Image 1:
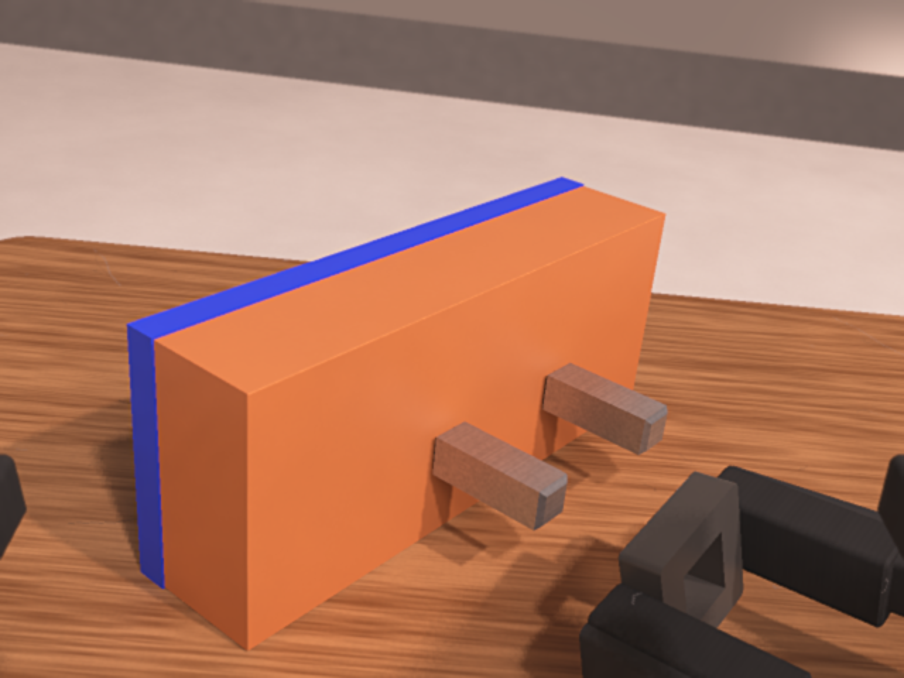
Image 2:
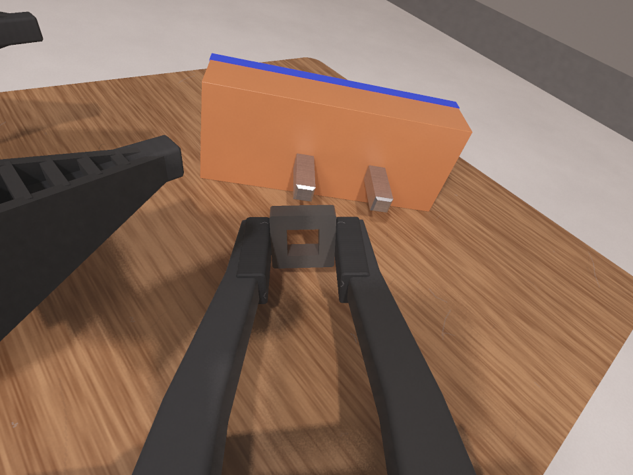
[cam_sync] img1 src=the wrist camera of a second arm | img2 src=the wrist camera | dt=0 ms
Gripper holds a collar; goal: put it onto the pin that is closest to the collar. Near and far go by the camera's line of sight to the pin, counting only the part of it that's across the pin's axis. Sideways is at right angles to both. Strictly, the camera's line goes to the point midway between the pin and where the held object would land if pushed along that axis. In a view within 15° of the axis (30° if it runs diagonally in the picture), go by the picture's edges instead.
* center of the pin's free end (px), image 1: [554, 504]
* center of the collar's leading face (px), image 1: [663, 567]
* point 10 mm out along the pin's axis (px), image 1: [605, 531]
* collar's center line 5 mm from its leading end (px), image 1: [692, 578]
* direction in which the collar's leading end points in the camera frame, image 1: [-0.75, -0.20, 0.63]
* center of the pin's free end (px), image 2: [304, 194]
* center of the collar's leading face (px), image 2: [302, 231]
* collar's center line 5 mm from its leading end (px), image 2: [303, 239]
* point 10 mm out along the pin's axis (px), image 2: [304, 211]
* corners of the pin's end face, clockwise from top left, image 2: [298, 188], [312, 190], [309, 201], [295, 199]
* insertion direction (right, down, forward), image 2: [-0.03, -0.71, 0.71]
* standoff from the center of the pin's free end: 21.3 mm
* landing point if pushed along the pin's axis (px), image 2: [302, 194]
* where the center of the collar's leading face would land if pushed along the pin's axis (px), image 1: [552, 507]

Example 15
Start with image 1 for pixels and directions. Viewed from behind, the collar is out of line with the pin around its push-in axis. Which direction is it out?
Counterclockwise

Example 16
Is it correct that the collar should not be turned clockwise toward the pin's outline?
No

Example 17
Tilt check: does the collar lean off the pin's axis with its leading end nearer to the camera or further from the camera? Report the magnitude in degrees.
7° further

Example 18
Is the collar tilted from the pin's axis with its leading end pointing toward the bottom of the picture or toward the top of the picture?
down

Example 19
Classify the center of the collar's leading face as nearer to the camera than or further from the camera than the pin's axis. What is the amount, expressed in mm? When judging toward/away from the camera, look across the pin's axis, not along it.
0.5 mm nearer

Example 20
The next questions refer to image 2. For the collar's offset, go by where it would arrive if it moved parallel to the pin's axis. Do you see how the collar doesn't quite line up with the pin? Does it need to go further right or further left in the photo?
It needs to go further right.
